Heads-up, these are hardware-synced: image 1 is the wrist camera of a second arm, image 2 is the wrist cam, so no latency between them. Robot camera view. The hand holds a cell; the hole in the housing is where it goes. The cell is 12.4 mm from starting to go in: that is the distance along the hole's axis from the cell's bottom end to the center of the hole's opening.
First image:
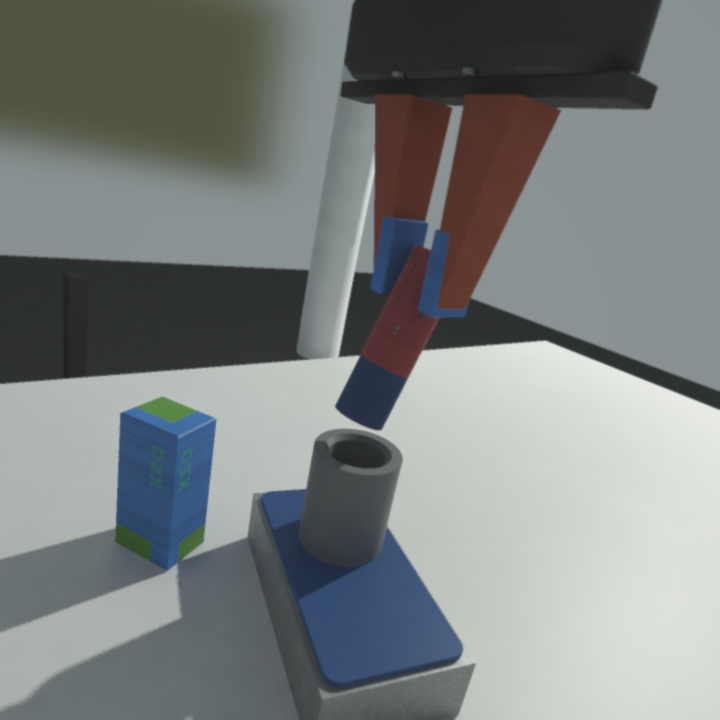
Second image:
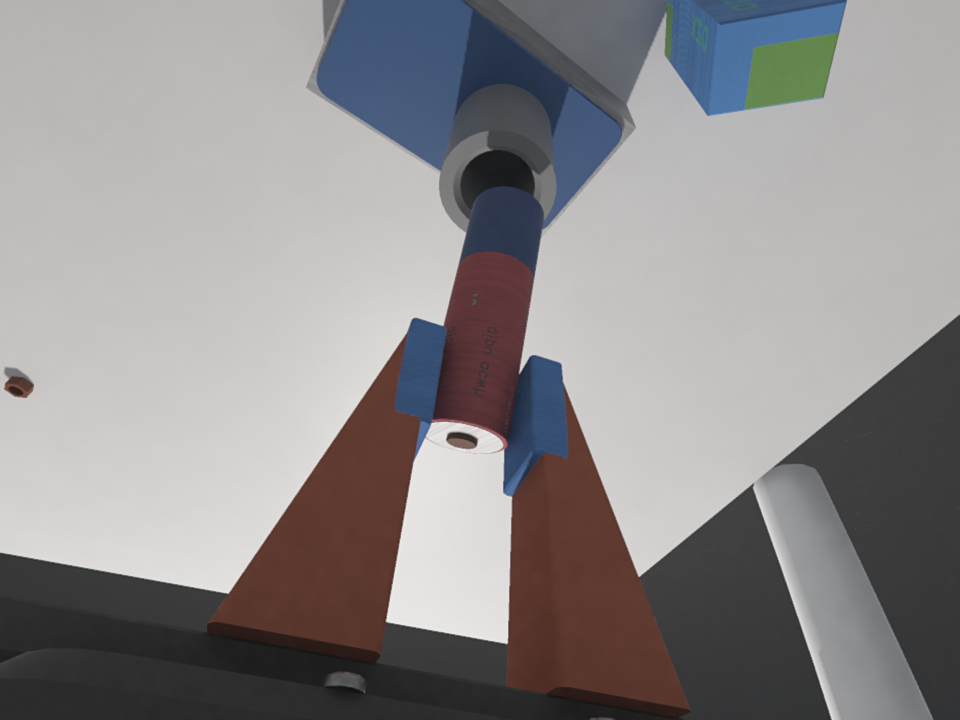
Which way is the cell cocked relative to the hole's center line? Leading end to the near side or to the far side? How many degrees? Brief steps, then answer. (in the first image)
If it were straight, the cell would be seen about 65° from end-on
It's seen about 78° from end-on
Its back end leans 78 - 65 = 13° to the far side, so its leading end points to the near side
Final answer: near side, 13°

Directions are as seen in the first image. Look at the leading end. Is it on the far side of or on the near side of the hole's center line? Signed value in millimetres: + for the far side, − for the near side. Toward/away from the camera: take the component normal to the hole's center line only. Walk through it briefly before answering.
The first image: leading end at (358, 418), hole at (358, 450)
The second image: leading end at (508, 213), hole at (497, 190)
Let g be the gap along the axis, d the offset away from the first image's camera, and s the offset to the right in the first image
s ≈ -2.7 mm
In the first image it looks 12.2 mm out along the axis: 0.88 g + 0.48 d = 12.2
In the second image it looks 3.8 mm across the axis (right is positive): 0.54 d - 0.84 s = 3.8
Solving: g = 12.3 mm, d = 2.8 mm
Final answer: 2.8
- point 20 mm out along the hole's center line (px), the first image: (368, 404)
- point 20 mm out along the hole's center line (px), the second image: (494, 222)
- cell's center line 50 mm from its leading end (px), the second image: (477, 362)
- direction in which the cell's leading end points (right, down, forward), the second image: [0.18, -0.87, 0.46]
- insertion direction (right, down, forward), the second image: [0.06, -0.69, 0.73]
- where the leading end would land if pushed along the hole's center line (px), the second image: (509, 193)
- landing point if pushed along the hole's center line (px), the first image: (352, 445)

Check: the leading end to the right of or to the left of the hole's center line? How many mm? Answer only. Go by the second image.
right, 3.7 mm
